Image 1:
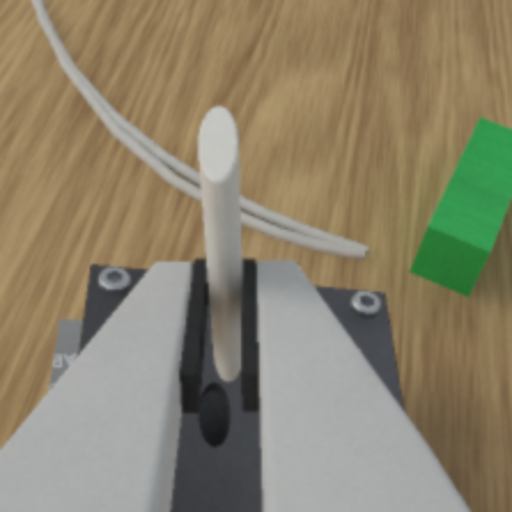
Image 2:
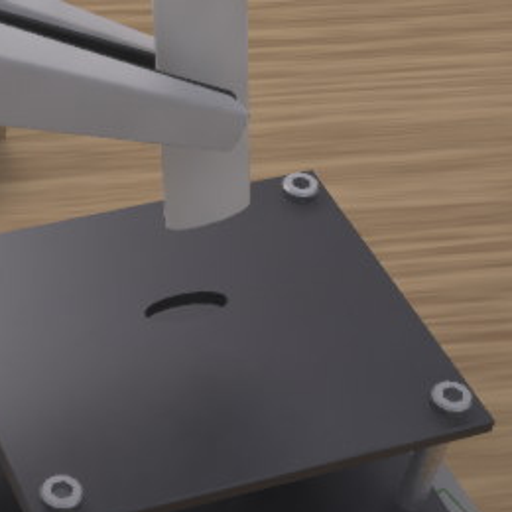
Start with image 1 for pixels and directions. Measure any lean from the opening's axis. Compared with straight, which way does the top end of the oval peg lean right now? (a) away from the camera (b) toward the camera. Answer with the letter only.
b
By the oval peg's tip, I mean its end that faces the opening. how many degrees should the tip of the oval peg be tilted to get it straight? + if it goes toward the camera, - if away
+8.9°
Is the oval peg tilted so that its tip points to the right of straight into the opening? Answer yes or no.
yes
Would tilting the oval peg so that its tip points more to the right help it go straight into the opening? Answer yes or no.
no
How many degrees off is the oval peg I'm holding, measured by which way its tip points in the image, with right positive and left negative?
8.4°
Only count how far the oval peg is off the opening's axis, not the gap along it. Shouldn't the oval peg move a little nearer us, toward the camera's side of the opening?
Yes
